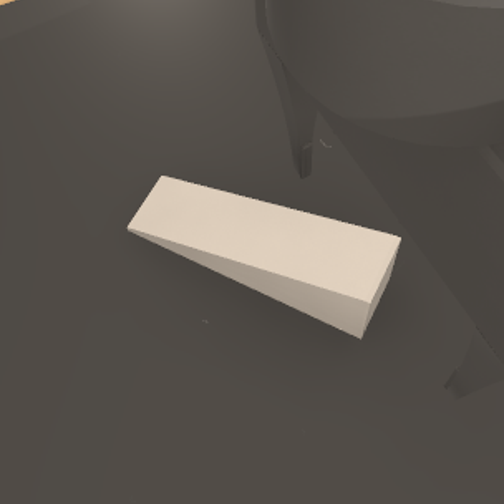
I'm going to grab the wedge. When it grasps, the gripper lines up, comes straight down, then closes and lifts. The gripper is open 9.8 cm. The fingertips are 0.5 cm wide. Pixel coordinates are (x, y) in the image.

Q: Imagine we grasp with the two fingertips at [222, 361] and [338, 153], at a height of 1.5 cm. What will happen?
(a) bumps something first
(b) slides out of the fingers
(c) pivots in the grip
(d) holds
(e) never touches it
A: d
